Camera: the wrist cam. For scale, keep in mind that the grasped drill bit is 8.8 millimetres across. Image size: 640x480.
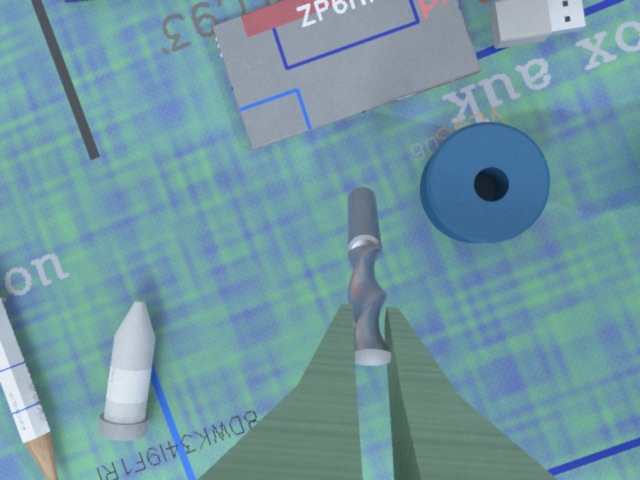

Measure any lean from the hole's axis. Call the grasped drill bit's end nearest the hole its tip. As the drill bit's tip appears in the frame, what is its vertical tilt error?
Tip tilted up
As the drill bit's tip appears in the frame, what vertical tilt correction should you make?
Tip tilted down
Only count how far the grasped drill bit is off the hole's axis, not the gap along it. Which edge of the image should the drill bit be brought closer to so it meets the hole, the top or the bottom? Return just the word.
top
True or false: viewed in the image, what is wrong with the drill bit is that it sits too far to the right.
False
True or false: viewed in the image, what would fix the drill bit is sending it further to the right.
True
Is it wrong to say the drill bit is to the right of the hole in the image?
Yes
